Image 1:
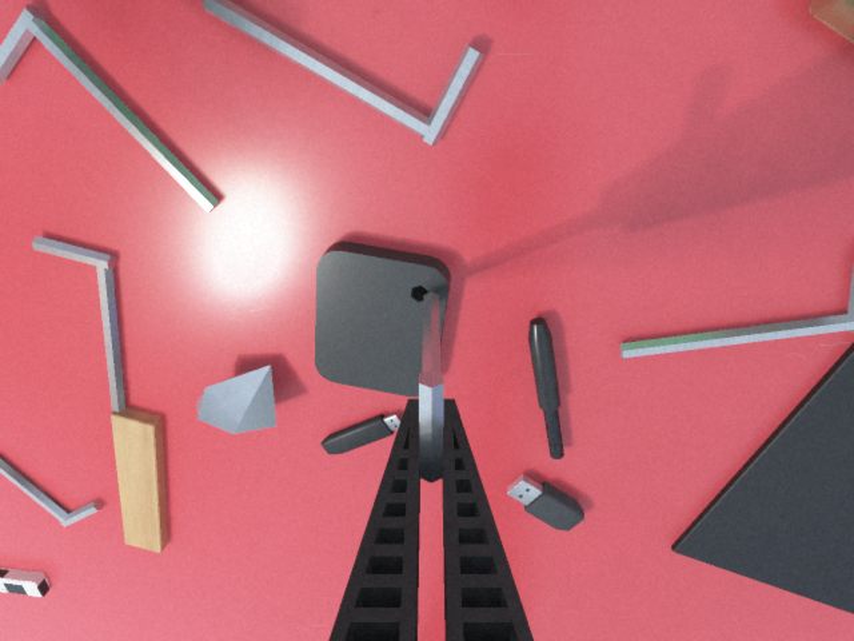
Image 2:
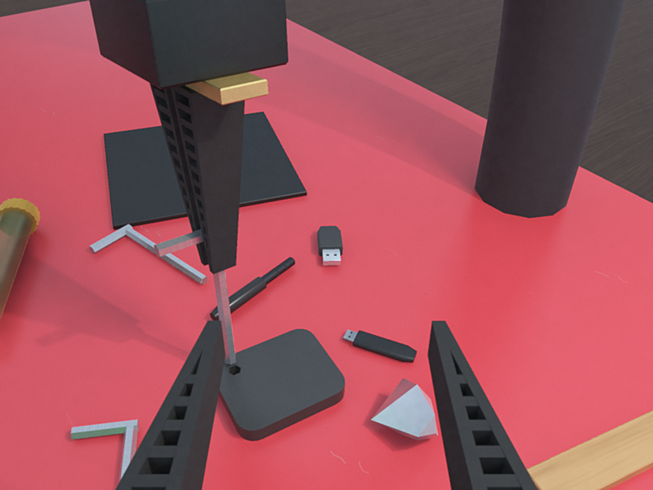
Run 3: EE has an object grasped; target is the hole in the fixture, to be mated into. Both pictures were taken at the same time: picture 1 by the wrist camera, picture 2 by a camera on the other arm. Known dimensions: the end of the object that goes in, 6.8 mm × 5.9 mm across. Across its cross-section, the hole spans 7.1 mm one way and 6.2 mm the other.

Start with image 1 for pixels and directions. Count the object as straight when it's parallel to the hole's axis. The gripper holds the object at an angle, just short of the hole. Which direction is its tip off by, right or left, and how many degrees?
Left, 9 degrees
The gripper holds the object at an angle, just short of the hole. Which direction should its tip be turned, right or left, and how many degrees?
Right, 9 degrees
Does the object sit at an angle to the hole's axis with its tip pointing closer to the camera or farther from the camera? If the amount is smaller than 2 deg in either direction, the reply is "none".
none
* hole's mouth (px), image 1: (419, 294)
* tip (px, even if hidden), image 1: (431, 298)
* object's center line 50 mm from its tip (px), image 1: (431, 382)
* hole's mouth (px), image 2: (234, 369)
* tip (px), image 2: (230, 361)
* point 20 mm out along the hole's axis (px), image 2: (231, 345)
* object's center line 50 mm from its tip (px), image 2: (221, 287)
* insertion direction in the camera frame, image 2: [-0.02, 0.77, 0.64]
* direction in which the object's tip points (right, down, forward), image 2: [0.02, 0.86, 0.52]
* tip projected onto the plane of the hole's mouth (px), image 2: (231, 363)
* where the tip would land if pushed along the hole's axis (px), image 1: (432, 296)
